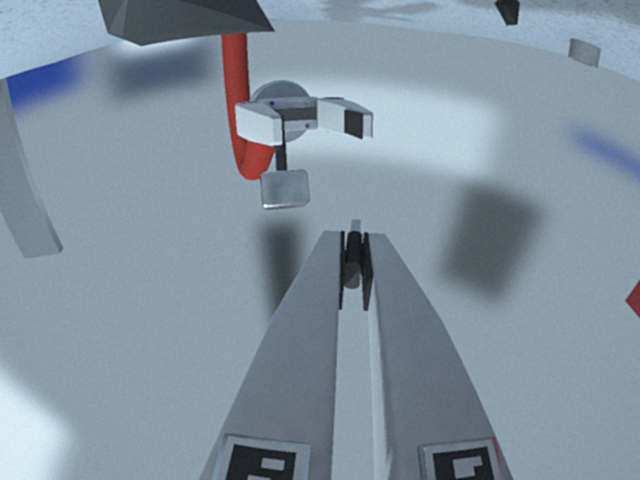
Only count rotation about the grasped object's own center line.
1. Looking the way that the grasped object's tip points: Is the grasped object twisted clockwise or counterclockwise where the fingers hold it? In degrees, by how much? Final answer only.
Counterclockwise, 3°

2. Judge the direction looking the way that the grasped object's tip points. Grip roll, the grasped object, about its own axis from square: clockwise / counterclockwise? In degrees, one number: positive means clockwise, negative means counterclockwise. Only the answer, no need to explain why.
-3

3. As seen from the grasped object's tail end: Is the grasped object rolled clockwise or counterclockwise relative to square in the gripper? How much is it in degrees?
Counterclockwise, 3°

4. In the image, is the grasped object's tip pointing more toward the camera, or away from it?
Away

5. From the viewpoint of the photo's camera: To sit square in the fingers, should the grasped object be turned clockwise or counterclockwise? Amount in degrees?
Clockwise, 3°
